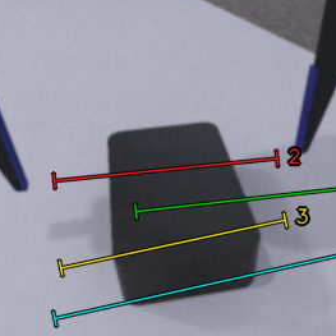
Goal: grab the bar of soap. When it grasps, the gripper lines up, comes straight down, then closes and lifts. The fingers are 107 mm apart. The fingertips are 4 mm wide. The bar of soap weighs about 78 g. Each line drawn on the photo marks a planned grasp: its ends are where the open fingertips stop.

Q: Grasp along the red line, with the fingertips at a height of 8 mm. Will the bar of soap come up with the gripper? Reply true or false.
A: true
